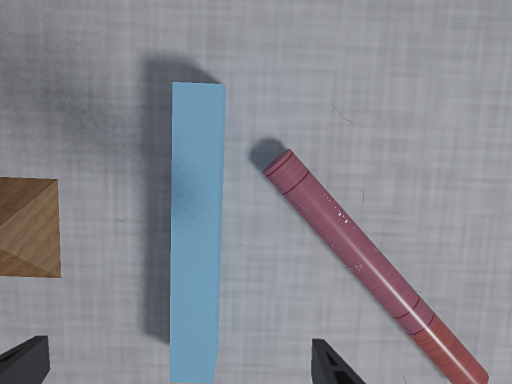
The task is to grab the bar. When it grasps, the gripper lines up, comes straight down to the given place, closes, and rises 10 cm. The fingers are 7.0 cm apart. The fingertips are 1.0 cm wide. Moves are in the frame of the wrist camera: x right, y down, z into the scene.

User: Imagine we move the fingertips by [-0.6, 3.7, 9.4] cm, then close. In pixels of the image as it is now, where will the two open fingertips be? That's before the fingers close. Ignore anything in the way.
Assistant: [122, 365] and [274, 367]

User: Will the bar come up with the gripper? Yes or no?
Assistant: Yes

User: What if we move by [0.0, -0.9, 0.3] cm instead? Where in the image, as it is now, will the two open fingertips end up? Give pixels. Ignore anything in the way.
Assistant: [54, 315] and [310, 318]
